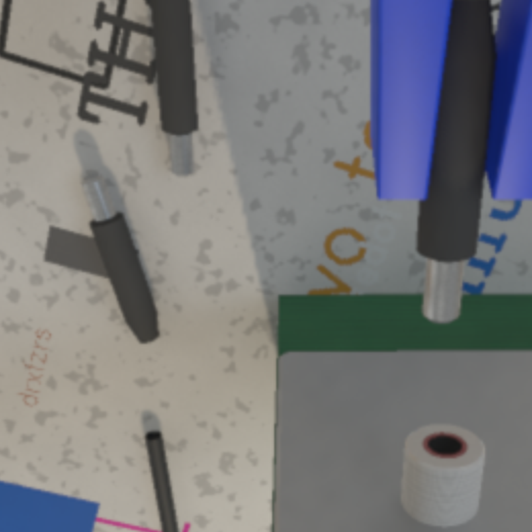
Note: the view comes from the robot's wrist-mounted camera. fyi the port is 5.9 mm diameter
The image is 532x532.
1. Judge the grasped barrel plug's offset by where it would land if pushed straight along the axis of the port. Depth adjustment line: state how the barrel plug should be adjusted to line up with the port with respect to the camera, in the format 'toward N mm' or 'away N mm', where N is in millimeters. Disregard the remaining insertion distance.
away 3 mm
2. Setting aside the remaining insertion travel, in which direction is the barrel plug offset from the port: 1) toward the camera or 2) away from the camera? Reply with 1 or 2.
1
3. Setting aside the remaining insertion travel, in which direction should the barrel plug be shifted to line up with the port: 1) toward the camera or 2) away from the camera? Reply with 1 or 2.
2
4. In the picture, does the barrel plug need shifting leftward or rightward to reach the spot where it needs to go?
It needs shifting rightward.
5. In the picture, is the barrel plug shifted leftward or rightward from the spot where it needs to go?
It's shifted leftward.
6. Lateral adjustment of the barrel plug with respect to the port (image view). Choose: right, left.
Right
